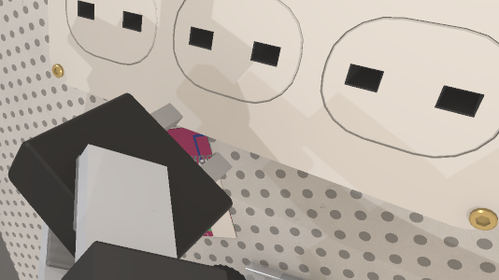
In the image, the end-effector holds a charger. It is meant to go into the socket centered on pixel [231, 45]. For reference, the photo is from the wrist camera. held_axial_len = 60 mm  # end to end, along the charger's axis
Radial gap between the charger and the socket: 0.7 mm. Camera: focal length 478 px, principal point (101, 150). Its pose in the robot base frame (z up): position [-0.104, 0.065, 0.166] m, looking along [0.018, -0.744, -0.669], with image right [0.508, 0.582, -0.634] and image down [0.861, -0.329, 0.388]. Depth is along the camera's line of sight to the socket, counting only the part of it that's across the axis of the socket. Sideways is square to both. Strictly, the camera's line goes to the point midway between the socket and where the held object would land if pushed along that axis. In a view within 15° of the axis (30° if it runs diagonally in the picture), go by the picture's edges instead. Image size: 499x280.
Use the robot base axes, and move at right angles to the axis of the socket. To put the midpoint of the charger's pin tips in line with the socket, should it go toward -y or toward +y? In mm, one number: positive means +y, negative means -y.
17.1
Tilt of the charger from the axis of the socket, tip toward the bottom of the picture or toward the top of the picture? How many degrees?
1° down
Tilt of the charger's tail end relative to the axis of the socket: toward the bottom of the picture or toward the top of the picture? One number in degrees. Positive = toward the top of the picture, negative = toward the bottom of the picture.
1
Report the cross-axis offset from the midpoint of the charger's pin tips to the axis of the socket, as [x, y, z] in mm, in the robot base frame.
[-19.6, 17.1, 0.0]
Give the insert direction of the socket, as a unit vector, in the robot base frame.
[0.00, 0.00, -1.00]
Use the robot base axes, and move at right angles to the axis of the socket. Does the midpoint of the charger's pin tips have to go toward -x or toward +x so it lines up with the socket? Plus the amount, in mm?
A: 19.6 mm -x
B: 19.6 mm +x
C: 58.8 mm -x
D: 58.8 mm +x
A
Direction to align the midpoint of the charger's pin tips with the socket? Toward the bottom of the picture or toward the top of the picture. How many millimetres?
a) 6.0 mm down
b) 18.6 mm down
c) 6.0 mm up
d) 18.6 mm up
d
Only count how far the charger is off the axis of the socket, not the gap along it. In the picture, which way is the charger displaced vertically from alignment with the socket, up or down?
Down
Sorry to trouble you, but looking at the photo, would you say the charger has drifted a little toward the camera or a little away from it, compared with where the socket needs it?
away
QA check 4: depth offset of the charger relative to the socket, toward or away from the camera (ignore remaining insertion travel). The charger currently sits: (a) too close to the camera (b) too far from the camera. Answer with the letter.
b
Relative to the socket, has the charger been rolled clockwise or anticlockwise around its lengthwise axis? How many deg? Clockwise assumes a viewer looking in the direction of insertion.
29° clockwise
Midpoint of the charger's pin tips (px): (198, 137)
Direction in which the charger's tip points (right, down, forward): [0.64, -0.37, 0.68]
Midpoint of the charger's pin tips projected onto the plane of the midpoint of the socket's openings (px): (221, 119)
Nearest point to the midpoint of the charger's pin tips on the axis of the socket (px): (206, 59)
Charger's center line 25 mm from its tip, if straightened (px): (154, 169)
